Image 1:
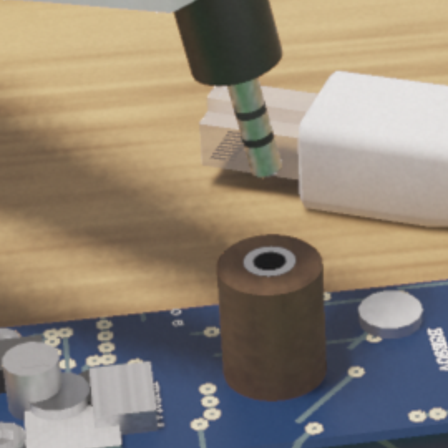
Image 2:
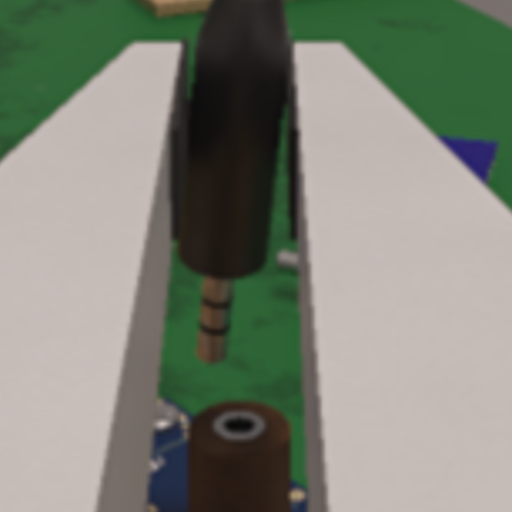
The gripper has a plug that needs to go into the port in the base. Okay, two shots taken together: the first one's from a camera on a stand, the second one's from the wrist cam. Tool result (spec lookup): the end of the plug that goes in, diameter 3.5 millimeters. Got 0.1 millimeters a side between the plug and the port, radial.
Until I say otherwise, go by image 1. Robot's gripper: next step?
Swing the plug's upper end 11° to the right, pivoting on its lower end. Shift the plug 4 mm toward the viewer. Then guide it straight in.
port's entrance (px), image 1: (269, 261)
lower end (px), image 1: (267, 171)
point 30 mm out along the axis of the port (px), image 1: (257, 21)
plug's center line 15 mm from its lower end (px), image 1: (234, 54)
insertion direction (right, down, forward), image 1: [0.01, 0.84, 0.54]
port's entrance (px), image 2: (239, 425)
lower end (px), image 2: (211, 356)
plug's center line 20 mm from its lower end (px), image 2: (227, 205)
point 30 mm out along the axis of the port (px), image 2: (238, 179)
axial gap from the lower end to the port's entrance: 10 mm
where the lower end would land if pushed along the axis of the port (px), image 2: (211, 434)
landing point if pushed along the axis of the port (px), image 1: (271, 243)
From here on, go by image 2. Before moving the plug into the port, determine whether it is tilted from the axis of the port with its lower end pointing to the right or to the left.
left
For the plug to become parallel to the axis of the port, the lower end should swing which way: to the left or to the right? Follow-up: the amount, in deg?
5° right
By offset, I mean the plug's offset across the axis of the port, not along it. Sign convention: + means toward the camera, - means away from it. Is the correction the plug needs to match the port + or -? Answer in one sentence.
The correction is -.
